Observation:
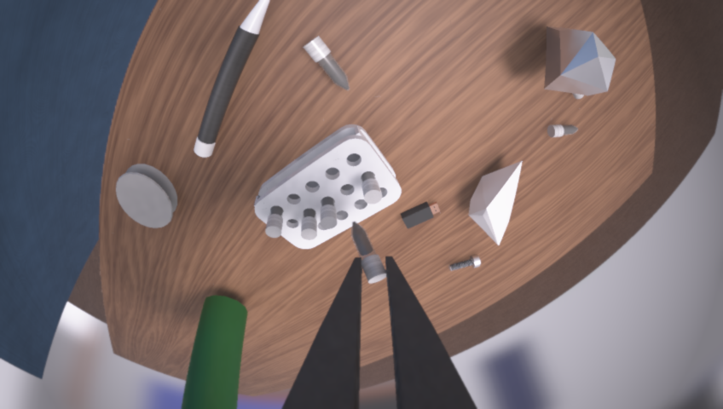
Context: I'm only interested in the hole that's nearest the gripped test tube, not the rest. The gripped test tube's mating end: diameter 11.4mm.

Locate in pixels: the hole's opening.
[347, 189]
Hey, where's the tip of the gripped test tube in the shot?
[353, 221]
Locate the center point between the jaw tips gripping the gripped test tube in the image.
[373, 262]
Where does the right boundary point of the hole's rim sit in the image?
[354, 188]
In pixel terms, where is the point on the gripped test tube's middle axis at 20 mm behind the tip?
[363, 244]
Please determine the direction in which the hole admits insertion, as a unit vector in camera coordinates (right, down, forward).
[-0.12, -0.65, 0.75]
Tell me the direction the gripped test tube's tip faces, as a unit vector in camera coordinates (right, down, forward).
[-0.36, -0.77, 0.53]
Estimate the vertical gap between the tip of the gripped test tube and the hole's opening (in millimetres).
38.3
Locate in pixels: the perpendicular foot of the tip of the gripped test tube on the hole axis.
[351, 221]
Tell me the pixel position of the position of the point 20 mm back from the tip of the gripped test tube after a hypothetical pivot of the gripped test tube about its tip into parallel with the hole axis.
[356, 242]
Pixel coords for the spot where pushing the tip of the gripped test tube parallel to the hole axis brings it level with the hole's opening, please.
[348, 190]
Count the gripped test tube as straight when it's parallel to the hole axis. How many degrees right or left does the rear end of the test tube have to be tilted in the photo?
13° left.
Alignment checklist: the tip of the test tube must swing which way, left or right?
right
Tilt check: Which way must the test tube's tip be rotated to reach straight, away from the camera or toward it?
The tip must be rotated 15° away from the camera.
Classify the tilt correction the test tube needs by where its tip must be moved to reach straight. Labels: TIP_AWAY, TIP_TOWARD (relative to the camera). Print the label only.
TIP_AWAY
